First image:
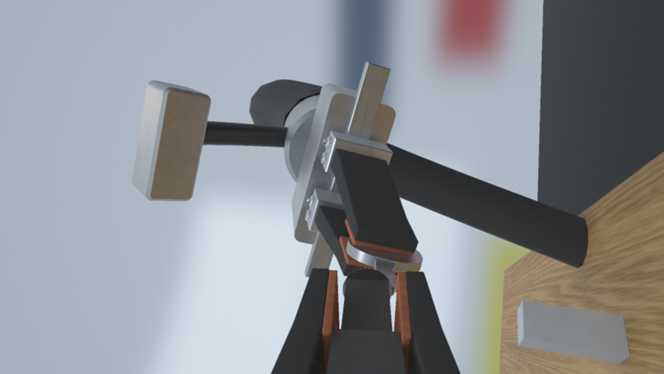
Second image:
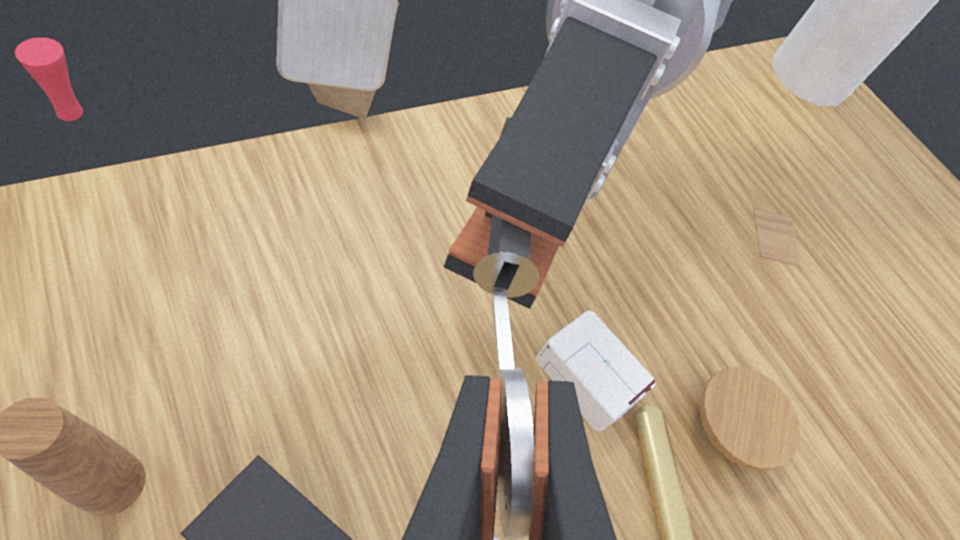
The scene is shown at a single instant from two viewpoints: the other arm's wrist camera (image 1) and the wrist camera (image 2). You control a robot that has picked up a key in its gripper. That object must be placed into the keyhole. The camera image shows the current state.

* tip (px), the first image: (389, 290)
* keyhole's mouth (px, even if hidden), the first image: (367, 290)
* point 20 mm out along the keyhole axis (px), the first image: (367, 257)
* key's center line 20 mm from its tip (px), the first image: (386, 265)
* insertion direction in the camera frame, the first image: [-0.09, 0.28, -0.96]
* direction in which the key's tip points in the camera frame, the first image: [-0.08, 0.14, -0.99]
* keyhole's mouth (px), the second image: (506, 275)
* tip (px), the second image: (497, 295)
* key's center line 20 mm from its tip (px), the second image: (505, 378)
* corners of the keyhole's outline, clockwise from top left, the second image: (504, 260), (519, 264), (508, 289), (493, 286)
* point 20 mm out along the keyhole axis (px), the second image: (499, 357)
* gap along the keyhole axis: 0.3 mm
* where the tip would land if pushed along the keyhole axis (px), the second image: (497, 294)
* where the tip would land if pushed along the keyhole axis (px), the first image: (389, 291)
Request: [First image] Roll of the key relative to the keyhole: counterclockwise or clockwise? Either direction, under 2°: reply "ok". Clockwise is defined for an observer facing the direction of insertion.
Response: counterclockwise
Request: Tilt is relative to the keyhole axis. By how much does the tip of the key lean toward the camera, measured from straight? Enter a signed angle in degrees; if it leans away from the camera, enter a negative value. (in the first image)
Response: 8.0°
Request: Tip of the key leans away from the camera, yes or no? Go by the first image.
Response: No
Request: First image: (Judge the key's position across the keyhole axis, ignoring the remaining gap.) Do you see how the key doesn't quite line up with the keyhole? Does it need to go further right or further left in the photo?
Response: It needs to go further left.
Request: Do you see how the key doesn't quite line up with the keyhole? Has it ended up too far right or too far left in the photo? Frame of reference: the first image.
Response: It's ended up too far right.
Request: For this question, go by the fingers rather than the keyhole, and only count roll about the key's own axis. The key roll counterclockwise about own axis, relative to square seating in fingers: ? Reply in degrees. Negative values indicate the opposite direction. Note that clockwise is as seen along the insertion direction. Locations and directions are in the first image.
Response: -4.1
